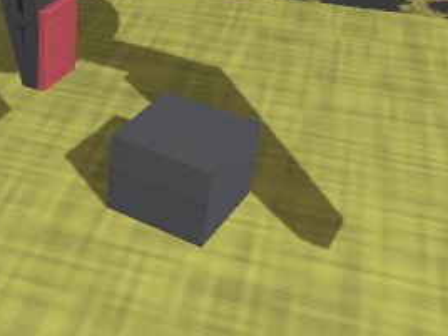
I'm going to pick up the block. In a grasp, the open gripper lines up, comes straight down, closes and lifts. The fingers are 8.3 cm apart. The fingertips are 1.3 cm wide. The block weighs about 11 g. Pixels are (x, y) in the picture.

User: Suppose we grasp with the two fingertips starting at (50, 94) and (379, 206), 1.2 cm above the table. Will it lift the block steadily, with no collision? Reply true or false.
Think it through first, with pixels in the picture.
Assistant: Way in: clear.
The fingers overlap it by 0.8 cm from their tips.
Width at the pads: 2.4 cm
Once gripped, the pads press on it head-on.
Weight: about 11 g
Center of mass: (182, 165), 0.8 cm horizontally from the middle of where it's gripped
The pads can hold that.
Answer: true
